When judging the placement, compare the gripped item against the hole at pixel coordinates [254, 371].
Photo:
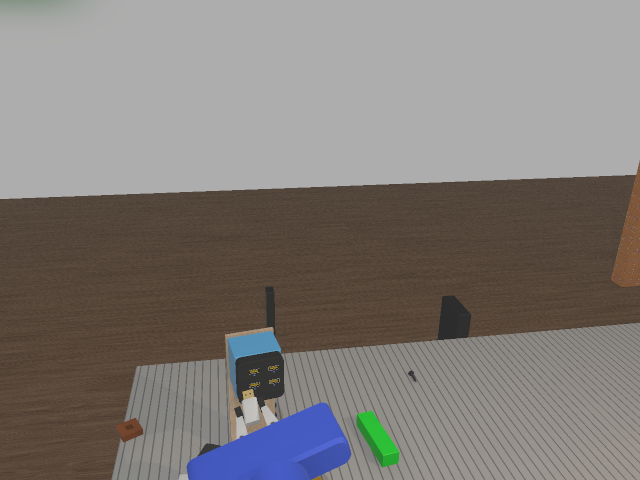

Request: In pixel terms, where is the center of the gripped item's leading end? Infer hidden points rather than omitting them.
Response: [247, 391]
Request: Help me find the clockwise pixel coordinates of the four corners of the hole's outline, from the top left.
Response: [249, 370], [259, 368], [259, 372], [249, 374]
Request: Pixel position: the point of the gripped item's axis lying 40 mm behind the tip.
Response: [252, 421]
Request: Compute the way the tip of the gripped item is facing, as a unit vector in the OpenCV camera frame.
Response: [-0.22, -0.62, 0.76]
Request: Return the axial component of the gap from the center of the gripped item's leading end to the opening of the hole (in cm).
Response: 3.00 cm
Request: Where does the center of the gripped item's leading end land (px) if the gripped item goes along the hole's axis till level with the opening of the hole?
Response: [242, 376]
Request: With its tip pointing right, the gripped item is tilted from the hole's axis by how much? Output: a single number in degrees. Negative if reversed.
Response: 9
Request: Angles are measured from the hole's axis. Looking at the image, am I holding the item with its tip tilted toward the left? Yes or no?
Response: No
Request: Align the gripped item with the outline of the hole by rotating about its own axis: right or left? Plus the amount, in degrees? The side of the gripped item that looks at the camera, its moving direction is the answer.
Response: Unclear from this view: probably between 4° left and 25° right. I'd look again from closer, or from another side.
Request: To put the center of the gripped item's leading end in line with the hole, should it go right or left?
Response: Right
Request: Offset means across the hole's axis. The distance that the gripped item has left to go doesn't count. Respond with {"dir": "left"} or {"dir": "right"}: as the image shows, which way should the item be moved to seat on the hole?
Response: {"dir": "right"}
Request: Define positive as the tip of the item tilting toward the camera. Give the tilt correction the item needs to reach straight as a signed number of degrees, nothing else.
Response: -15
